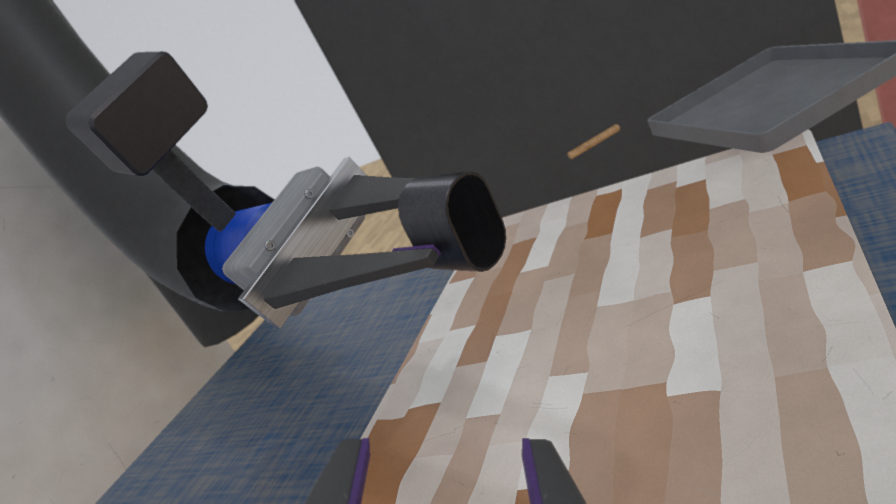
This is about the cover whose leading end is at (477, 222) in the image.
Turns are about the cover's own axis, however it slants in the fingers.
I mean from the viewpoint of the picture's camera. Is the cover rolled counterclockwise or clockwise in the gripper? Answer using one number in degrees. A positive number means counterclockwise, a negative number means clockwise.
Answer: -15
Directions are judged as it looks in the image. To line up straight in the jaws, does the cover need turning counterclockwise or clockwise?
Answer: Counterclockwise
